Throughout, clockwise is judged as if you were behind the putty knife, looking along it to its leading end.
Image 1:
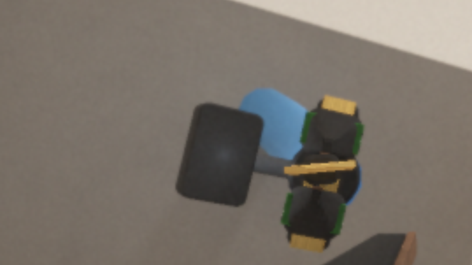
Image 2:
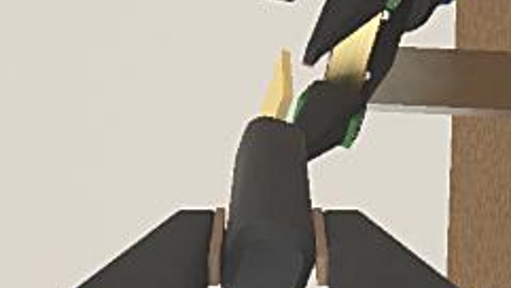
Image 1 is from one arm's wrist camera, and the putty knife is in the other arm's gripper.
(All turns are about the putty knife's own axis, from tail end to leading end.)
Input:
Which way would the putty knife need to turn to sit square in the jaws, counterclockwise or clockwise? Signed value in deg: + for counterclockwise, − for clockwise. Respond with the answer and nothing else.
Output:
18
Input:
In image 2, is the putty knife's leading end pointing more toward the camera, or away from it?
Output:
away
